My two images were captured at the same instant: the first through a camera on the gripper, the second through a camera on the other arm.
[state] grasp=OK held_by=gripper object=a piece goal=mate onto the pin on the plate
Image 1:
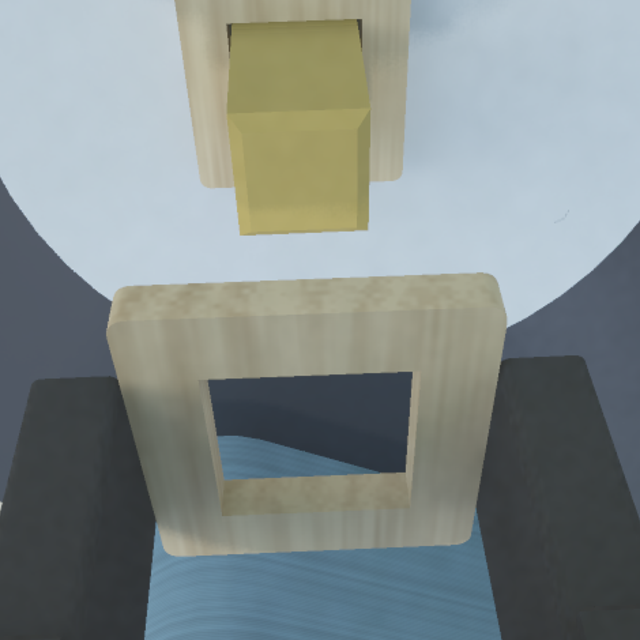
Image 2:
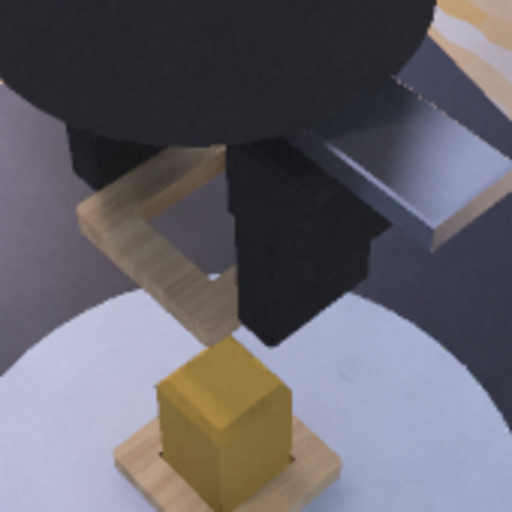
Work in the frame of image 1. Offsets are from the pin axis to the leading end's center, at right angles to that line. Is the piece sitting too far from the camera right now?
No
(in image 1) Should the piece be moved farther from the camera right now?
Yes
